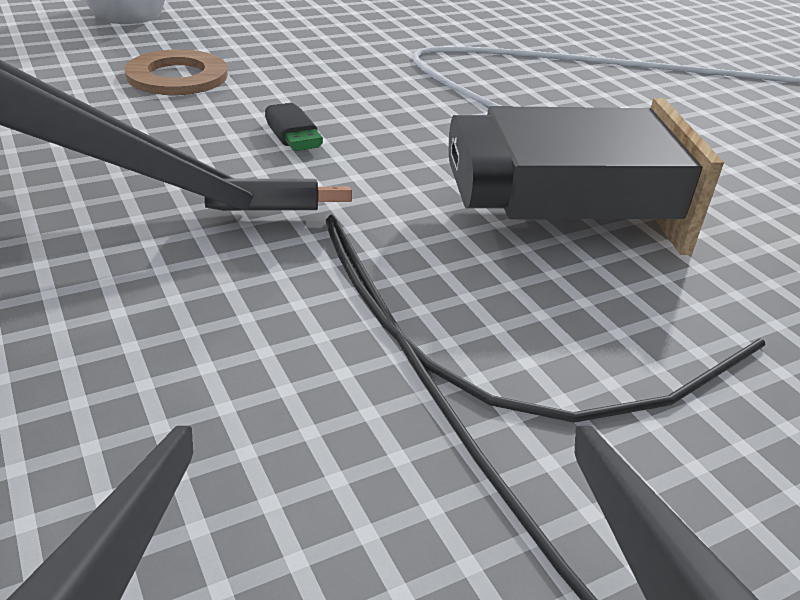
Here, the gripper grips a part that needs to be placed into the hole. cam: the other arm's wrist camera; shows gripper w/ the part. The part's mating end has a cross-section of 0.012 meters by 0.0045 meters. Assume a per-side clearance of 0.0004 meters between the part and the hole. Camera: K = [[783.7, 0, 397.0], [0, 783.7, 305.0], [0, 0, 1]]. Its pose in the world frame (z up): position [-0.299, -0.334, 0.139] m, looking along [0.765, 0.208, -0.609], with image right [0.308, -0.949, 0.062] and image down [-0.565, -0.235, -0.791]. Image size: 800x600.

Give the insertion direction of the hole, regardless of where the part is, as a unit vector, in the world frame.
[0.41, -0.91, 0.00]
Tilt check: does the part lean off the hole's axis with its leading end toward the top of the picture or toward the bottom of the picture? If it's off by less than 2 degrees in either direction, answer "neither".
neither
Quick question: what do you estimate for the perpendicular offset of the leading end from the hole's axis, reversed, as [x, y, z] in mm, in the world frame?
[9.2, 4.2, 11.1]
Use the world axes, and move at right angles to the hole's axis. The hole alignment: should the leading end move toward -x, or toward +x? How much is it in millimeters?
+x, 9.2 mm
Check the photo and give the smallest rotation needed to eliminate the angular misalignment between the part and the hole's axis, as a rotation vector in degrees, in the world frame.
[0, 0, 0]
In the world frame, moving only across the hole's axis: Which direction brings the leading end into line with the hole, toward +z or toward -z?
+z
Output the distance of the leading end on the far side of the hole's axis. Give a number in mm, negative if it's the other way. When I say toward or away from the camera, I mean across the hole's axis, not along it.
-3.7
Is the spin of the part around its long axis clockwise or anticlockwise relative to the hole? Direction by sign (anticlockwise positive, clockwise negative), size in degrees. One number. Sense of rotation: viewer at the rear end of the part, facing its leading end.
24.5
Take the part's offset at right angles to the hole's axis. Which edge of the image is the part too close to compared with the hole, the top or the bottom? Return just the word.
bottom
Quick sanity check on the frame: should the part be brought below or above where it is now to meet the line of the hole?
Above
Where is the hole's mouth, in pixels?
(455, 154)
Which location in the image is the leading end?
(350, 194)
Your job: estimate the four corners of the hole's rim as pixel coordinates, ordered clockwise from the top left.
(452, 139), (458, 155), (457, 168), (451, 152)
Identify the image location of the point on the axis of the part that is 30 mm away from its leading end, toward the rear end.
(266, 194)
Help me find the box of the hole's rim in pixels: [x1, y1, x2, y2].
[451, 139, 458, 168]
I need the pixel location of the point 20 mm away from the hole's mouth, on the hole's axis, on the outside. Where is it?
(401, 153)
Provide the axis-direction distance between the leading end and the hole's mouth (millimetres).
38.8 mm
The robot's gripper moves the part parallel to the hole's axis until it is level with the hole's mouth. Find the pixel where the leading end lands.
(456, 194)
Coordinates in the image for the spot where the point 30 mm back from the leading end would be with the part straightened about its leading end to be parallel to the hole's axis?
(266, 194)
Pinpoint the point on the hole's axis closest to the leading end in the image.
(349, 153)
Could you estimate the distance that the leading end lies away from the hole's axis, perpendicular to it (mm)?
15.0 mm
